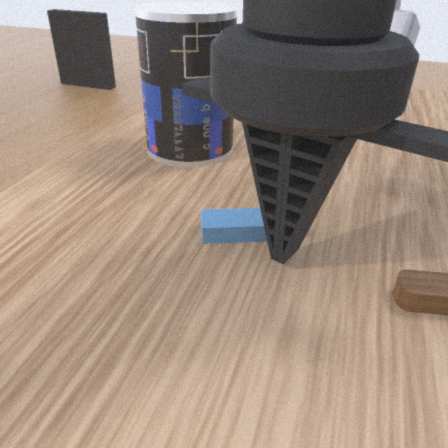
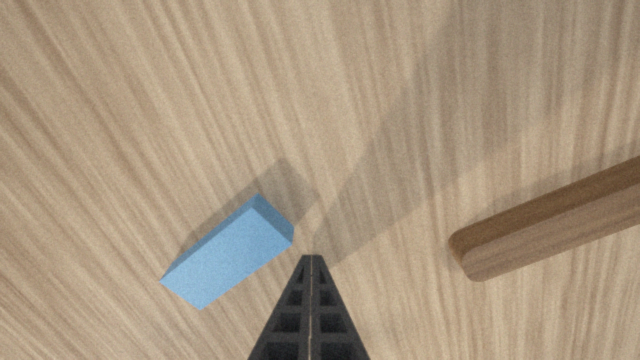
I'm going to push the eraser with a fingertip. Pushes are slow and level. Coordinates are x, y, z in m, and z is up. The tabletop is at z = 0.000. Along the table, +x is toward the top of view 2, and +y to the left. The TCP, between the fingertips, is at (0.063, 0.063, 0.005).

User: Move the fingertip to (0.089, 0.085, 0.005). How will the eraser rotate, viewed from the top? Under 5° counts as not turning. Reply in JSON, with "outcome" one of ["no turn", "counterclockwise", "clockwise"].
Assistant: {"outcome": "counterclockwise"}

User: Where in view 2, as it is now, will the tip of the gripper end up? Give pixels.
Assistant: (251, 217)

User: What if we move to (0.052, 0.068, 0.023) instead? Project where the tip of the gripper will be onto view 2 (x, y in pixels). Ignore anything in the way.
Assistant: (298, 327)
